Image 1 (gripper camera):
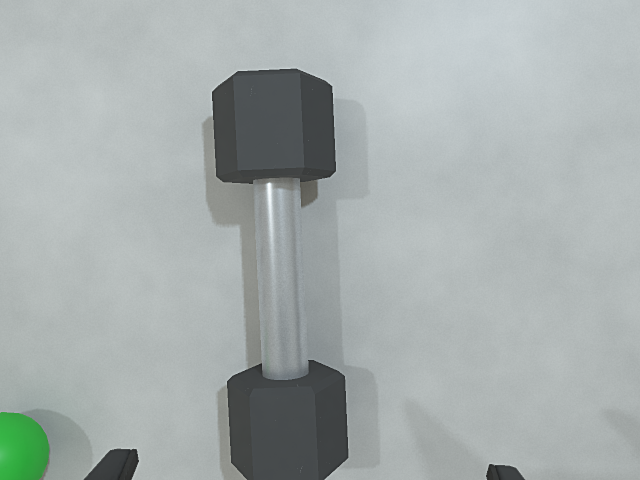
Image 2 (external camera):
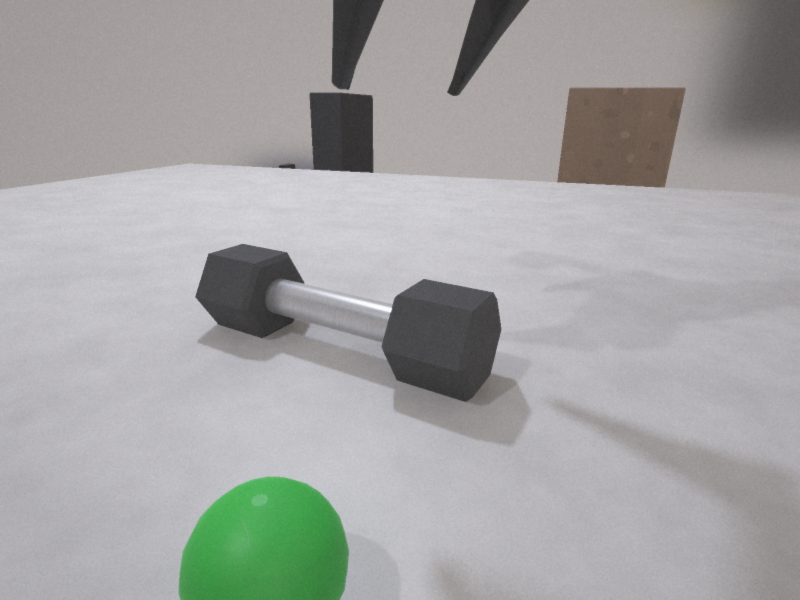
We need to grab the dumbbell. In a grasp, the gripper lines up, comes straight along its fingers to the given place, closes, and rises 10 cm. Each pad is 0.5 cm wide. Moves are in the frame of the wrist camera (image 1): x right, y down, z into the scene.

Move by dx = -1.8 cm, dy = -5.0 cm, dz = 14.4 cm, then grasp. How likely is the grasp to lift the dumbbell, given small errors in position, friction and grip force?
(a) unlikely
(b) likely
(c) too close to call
b
